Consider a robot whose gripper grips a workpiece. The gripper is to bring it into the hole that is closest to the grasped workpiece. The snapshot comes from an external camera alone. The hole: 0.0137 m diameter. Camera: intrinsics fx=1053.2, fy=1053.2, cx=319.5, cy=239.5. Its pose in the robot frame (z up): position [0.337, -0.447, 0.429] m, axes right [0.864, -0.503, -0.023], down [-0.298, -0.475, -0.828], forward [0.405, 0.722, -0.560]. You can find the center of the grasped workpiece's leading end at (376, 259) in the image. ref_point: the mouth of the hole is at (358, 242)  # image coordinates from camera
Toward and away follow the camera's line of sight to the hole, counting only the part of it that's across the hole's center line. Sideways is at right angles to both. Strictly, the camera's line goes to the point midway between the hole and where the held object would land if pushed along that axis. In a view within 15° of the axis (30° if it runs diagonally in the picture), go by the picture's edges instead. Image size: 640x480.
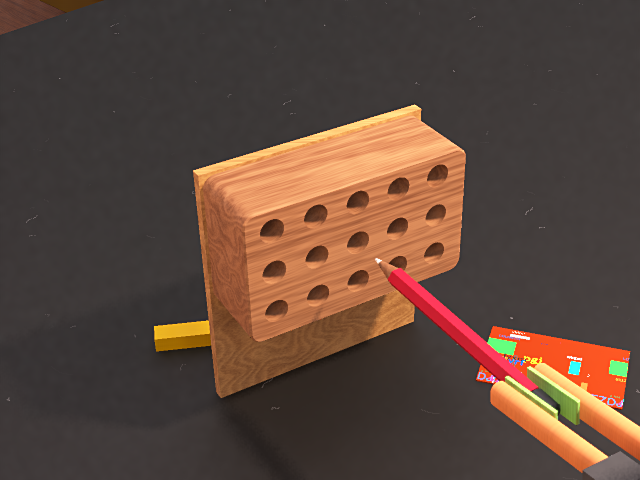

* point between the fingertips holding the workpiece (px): (517, 382)
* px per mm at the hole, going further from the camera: 1.3
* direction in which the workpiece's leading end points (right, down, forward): [-0.54, -0.50, 0.68]
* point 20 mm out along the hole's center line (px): (378, 261)
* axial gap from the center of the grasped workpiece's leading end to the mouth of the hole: 22 mm
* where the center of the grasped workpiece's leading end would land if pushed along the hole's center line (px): (354, 239)
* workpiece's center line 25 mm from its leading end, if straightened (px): (403, 283)
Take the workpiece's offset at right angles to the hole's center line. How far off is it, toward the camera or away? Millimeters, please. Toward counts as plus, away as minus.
+4 mm
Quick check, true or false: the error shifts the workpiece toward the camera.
True
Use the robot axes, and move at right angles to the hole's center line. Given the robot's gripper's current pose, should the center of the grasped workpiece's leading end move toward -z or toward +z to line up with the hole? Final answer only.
-z
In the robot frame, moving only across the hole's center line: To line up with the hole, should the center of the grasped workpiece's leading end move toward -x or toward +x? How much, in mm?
+x, 3 mm
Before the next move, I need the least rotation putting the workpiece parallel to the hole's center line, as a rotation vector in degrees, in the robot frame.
[-2, 0, -3]
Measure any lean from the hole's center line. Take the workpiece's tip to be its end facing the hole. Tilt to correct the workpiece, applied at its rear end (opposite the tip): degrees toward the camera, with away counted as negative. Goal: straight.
4°
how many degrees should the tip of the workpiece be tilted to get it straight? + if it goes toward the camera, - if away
-4°
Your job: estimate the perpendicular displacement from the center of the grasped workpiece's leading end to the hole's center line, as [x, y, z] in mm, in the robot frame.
[2.5, 0.0, -3.1]
